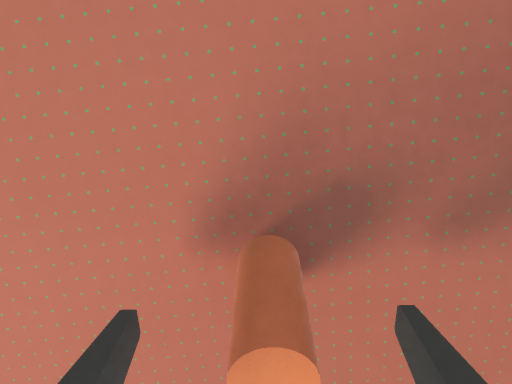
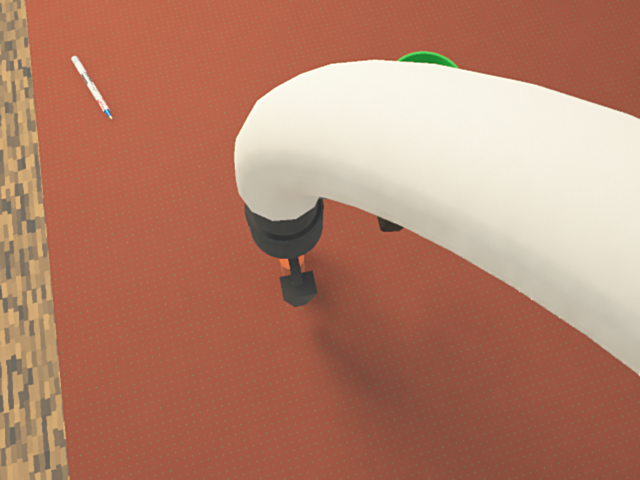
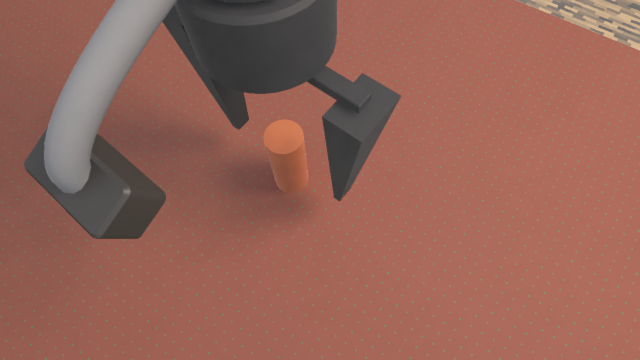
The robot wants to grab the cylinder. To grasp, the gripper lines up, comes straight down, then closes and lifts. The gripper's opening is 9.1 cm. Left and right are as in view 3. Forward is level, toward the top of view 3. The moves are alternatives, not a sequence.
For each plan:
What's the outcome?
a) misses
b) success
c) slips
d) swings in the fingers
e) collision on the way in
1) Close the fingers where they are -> b
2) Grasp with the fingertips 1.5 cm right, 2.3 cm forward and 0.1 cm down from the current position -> a
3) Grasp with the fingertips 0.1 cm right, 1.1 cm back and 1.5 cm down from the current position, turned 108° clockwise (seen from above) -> b
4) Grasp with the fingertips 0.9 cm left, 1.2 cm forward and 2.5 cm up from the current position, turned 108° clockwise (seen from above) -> c
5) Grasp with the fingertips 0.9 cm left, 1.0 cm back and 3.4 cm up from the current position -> a
